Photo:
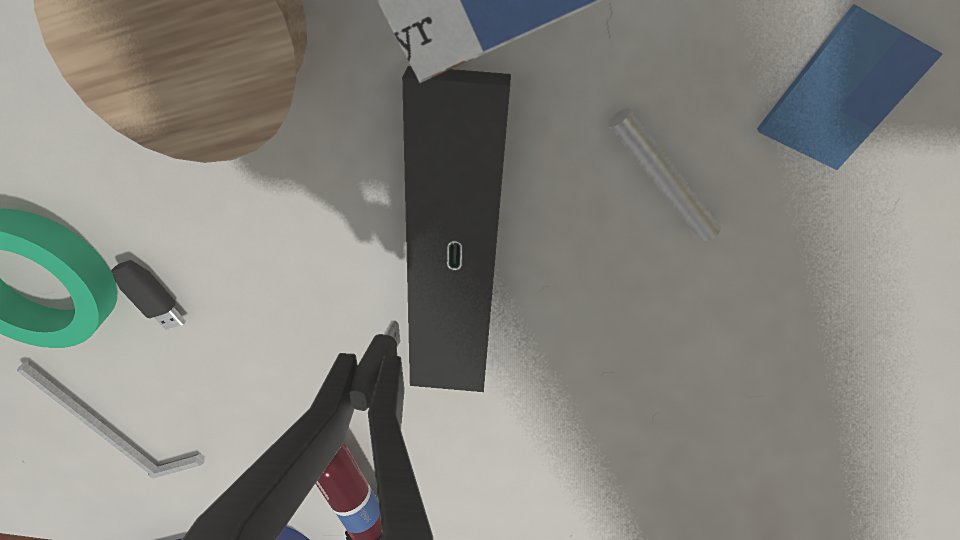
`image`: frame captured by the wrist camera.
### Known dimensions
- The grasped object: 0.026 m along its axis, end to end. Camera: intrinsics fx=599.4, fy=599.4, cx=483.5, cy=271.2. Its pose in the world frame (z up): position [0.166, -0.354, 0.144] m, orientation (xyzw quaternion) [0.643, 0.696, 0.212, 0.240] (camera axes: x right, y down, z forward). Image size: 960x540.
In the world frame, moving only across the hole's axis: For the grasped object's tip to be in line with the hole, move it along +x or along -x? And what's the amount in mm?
15.3 mm -x

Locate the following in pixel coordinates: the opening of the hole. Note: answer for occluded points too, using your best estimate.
[454, 255]

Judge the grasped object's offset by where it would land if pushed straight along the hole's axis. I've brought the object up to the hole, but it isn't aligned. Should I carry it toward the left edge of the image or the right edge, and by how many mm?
The right edge, 11.4 mm

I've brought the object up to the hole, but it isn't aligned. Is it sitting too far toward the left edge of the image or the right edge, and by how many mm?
The left edge, 11.4 mm

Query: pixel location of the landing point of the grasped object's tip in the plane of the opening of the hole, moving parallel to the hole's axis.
[405, 293]

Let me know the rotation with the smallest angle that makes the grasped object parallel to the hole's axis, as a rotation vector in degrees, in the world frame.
[-10, 2, 0]

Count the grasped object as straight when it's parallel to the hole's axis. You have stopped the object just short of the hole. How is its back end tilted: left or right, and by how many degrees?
Left, 10°

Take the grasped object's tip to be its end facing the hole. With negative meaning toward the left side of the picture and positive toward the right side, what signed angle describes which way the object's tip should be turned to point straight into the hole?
-10°

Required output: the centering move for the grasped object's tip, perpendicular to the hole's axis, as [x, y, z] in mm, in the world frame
[-15.3, 14.1, 0.0]

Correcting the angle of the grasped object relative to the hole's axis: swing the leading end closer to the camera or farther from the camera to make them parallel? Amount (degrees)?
0°

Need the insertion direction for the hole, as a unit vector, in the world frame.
[0.00, 0.00, -1.00]

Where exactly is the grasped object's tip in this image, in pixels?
[395, 331]

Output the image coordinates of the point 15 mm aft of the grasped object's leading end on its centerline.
[375, 369]

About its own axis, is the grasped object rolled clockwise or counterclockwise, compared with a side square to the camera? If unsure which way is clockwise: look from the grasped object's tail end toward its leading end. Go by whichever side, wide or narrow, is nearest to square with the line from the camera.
Counterclockwise

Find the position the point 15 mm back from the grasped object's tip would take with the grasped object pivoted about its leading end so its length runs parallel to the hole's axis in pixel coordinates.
[384, 371]

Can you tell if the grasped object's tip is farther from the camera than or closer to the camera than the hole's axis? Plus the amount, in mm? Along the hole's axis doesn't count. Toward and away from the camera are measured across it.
17.4 mm farther

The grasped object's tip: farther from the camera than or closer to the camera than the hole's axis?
Farther

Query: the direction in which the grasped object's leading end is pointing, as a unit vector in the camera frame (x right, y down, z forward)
[0.22, -0.56, 0.80]

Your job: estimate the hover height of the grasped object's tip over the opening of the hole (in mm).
16.4

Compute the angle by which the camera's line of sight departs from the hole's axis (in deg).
36
